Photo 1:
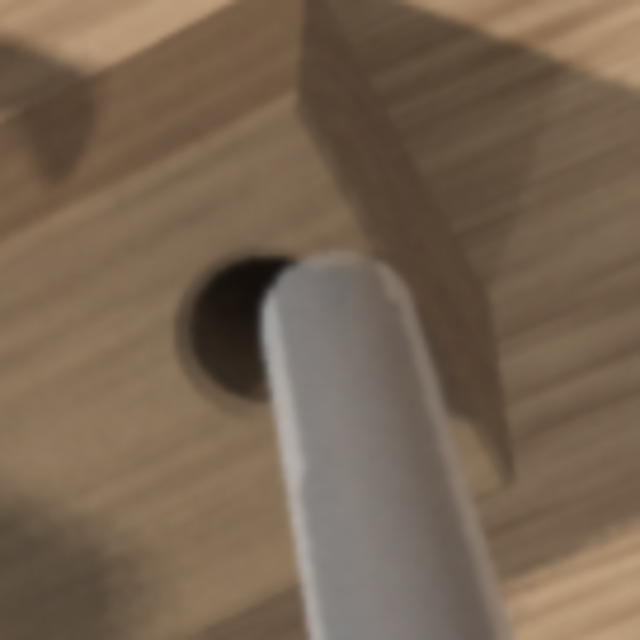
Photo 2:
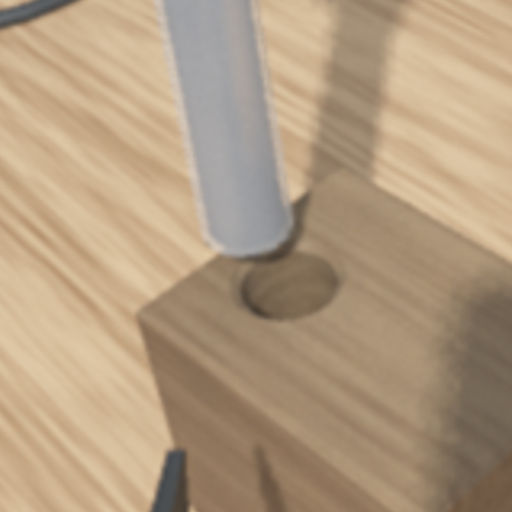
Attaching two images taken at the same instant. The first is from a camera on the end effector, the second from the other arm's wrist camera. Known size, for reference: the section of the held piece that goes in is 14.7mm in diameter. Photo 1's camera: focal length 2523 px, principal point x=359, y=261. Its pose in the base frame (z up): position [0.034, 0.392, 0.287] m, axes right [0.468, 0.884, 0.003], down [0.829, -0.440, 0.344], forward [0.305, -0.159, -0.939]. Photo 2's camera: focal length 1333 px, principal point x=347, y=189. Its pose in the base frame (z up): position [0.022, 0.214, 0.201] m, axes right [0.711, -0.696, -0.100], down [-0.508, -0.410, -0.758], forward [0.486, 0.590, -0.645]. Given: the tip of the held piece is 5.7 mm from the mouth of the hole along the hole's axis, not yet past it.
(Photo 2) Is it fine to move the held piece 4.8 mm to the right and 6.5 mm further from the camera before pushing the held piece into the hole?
No. That move goes the wrong way. Swing the held piece's rear end 6° nearer to the camera, pivoting on its tip. Move the held piece 4.8 mm to the right and 6.5 mm nearer to the camera. Then guide it straight in.
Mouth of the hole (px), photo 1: x=267, y=335
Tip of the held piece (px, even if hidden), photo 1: x=337, y=318
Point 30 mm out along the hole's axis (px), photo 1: x=257, y=462
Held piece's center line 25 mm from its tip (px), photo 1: x=363, y=429
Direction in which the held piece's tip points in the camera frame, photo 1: [-0.10, -0.37, 0.93]
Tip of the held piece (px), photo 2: x=248, y=232
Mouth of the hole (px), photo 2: x=287, y=278
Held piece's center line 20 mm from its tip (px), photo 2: x=229, y=127
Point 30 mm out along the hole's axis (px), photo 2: x=261, y=132
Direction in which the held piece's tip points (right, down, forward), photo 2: [0.10, 0.82, 0.57]
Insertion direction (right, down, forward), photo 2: [0.10, 0.76, 0.64]
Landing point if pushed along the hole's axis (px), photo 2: x=253, y=257
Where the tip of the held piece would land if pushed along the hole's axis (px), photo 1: x=337, y=297
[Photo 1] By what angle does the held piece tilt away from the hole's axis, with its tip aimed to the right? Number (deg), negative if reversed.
-6
